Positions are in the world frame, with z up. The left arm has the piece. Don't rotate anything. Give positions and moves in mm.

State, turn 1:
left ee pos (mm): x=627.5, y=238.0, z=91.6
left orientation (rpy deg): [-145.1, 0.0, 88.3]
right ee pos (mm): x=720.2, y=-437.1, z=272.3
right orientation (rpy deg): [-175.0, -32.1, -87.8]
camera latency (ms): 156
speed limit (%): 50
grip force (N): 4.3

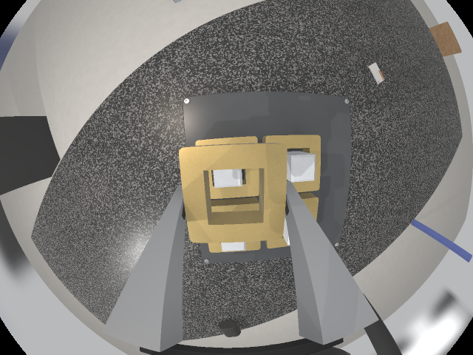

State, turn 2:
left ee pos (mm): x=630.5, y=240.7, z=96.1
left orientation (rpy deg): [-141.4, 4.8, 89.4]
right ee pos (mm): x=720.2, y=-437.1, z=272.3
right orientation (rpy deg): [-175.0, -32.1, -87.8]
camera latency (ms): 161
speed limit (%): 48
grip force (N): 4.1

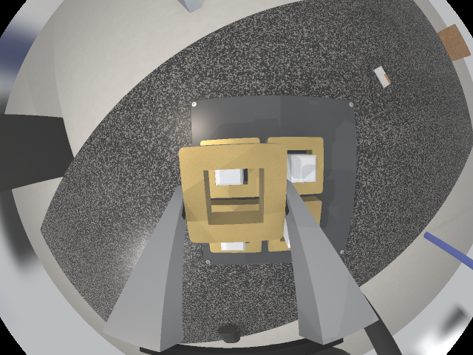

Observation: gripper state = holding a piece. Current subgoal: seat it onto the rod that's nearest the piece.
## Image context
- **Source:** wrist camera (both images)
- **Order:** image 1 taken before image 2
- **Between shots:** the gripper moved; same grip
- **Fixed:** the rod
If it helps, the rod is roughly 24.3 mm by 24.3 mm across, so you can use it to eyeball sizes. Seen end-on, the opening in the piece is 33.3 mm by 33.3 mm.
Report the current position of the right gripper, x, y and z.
x=720.2, y=-437.1, z=272.3
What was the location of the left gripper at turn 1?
x=627.5, y=238.0, z=91.6
